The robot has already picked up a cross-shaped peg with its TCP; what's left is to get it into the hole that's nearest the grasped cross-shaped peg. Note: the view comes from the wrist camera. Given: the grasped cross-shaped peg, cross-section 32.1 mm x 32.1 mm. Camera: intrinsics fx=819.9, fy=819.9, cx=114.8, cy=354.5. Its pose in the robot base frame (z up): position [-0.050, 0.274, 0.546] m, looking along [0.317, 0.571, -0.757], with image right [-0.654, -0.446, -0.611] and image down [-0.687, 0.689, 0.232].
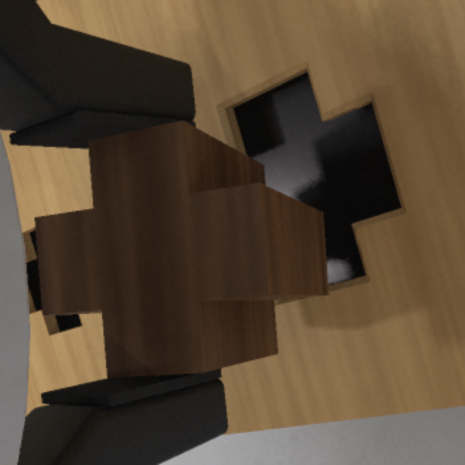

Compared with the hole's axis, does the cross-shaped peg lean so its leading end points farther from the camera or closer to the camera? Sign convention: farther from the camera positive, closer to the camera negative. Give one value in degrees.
20
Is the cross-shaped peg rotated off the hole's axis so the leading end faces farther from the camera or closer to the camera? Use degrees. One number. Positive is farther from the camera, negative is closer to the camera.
20
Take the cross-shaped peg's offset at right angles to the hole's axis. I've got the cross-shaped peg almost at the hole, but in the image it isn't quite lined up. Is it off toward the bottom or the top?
bottom
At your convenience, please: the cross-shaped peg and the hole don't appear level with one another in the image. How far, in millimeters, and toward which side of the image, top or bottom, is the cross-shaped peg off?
Toward the bottom, 10 mm
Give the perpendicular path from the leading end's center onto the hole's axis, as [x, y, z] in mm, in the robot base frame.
[3.5, -11.8, 0.8]
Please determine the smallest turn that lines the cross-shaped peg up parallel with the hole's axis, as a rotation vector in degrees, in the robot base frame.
[-21, 6, 1]
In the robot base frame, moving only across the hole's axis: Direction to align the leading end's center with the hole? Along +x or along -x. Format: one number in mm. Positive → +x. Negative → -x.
4
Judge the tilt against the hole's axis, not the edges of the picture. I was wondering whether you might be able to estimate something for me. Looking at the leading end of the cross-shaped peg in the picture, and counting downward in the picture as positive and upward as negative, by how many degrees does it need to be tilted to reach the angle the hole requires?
-8°
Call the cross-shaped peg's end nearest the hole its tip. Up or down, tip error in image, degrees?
Down 8°
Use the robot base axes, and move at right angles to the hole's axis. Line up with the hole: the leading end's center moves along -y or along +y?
-y
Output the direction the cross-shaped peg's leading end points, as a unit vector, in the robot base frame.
[0.05, 0.28, -0.96]
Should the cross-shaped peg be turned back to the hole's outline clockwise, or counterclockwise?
counterclockwise
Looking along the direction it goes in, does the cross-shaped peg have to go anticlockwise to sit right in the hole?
Yes
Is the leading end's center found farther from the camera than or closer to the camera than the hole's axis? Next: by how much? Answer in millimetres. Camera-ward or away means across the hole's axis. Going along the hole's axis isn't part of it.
7 mm farther
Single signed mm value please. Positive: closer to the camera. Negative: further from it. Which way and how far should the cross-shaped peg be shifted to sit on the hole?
7
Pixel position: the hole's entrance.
(289, 189)
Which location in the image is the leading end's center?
(232, 264)
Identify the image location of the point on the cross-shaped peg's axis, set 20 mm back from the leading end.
(192, 259)
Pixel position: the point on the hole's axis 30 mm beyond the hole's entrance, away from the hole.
(183, 211)
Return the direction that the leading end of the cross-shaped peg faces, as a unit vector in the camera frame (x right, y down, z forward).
[0.43, -0.06, 0.90]
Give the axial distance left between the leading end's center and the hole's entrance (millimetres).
11
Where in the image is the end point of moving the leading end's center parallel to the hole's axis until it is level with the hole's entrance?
(269, 253)
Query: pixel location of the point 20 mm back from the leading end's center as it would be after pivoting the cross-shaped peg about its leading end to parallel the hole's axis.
(158, 286)
